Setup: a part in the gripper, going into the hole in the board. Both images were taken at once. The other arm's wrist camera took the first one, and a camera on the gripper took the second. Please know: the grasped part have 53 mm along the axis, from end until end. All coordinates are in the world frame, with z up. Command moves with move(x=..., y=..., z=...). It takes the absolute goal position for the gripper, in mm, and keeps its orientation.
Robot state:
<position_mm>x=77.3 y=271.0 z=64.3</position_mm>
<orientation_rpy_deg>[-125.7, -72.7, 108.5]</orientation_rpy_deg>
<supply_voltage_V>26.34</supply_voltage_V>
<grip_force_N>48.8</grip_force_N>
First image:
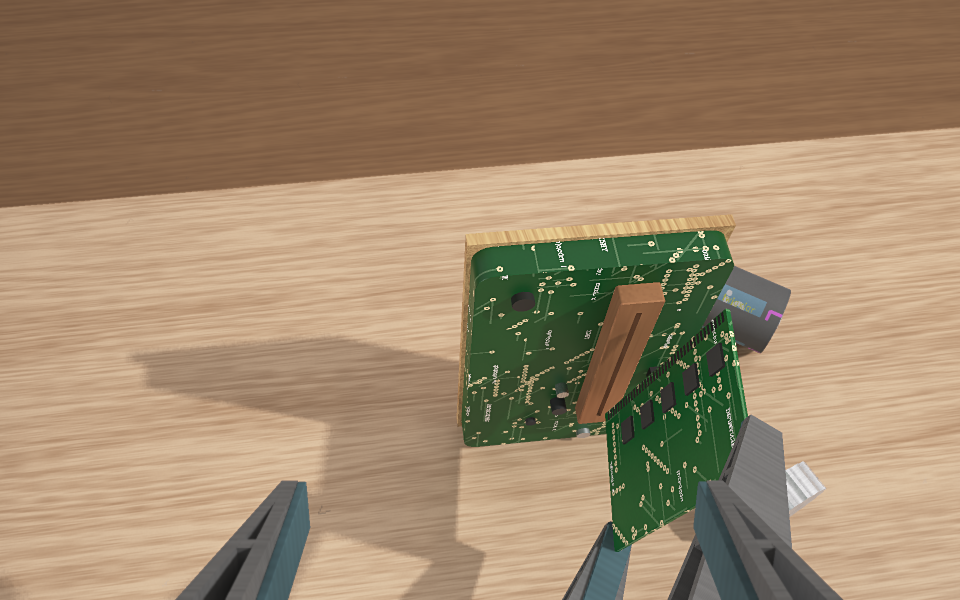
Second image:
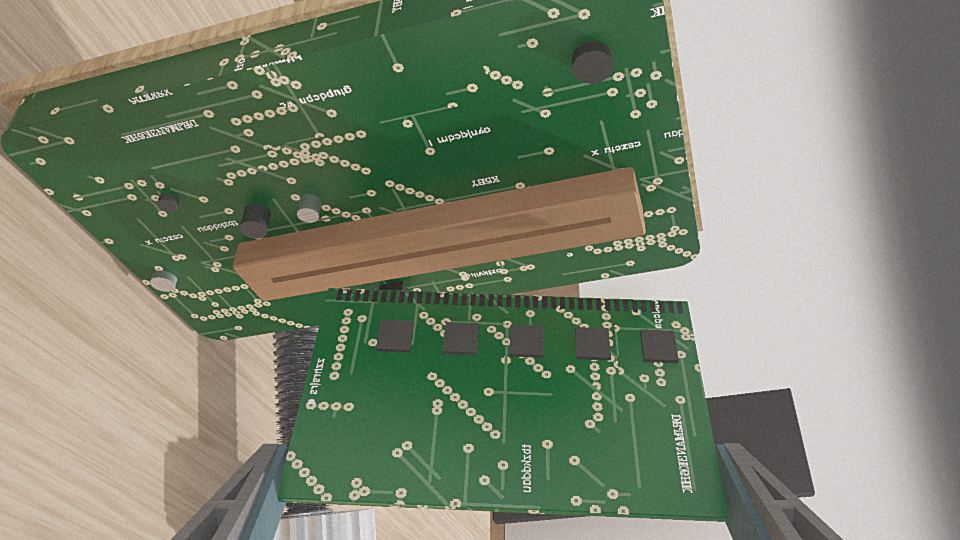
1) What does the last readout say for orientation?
[-125.7, -72.7, 108.5]

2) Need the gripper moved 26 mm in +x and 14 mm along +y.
move(x=103.3, y=285.0, z=64.3)
